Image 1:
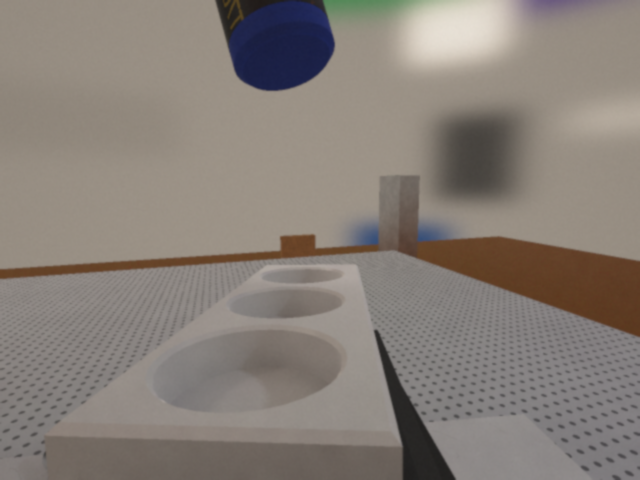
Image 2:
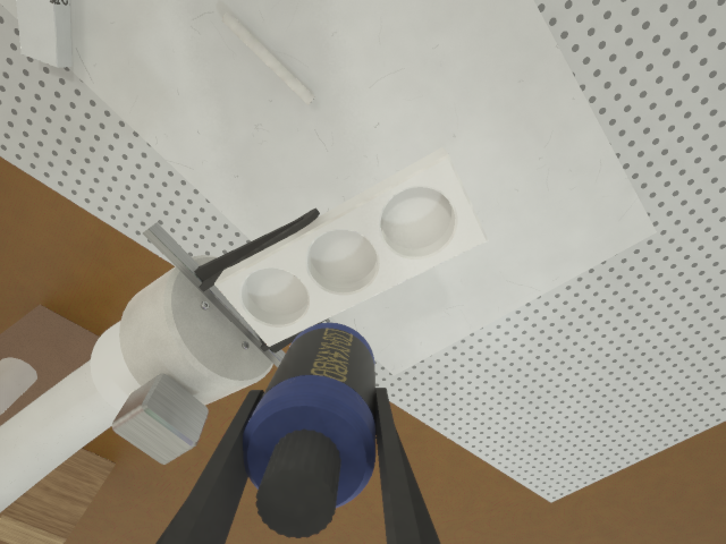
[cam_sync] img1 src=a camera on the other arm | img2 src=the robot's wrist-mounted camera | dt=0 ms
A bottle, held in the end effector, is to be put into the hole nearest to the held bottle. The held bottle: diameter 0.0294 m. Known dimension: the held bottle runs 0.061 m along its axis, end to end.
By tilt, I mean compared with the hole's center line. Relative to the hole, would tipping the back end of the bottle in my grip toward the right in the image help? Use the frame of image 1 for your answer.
Yes
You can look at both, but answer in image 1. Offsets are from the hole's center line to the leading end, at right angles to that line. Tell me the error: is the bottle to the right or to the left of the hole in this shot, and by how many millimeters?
To the right, 2.0 millimeters
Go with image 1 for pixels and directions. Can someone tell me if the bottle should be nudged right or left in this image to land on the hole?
It should be nudged left.
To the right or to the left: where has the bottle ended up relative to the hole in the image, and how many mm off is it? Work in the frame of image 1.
To the right, 2.0 mm
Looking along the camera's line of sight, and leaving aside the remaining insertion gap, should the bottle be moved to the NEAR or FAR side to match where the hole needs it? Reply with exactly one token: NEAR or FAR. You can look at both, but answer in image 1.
FAR
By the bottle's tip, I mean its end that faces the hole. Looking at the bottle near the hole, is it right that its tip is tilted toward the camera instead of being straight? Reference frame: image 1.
Yes
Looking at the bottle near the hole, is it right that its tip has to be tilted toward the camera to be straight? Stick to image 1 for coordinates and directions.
No
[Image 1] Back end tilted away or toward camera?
away
